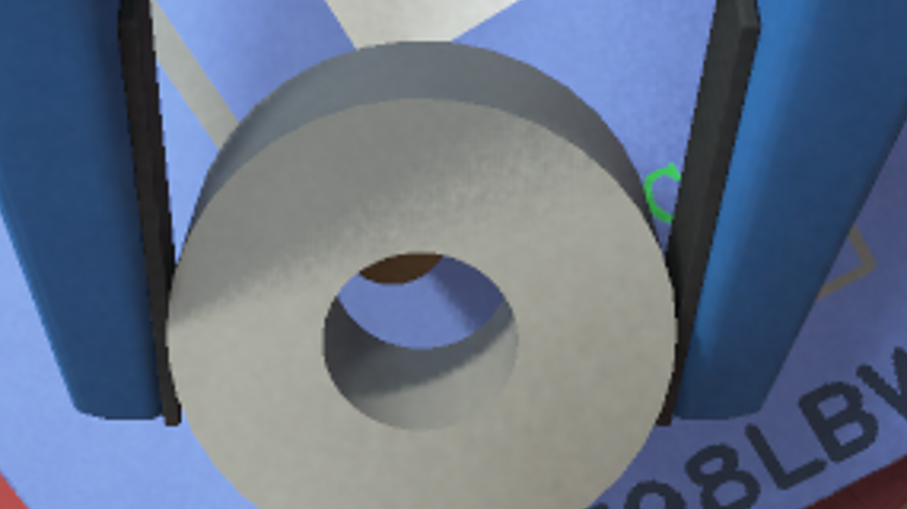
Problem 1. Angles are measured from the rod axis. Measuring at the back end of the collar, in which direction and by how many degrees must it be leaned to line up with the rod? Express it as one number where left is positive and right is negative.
-2.2°
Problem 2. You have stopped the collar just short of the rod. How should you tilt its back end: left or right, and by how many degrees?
Right, 2.2°
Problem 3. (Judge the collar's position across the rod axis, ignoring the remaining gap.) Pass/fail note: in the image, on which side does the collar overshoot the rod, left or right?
Right
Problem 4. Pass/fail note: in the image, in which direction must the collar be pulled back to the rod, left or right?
Left
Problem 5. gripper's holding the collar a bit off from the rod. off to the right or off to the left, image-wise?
to the right
